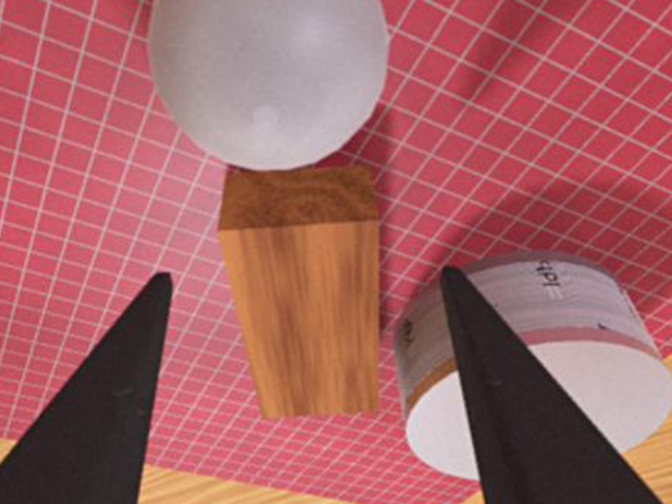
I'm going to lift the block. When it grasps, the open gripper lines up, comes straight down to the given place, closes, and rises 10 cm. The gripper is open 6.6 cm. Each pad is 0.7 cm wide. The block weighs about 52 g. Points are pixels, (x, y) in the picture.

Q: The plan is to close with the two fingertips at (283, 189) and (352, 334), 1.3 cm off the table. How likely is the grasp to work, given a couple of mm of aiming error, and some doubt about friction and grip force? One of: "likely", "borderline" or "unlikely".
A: unlikely
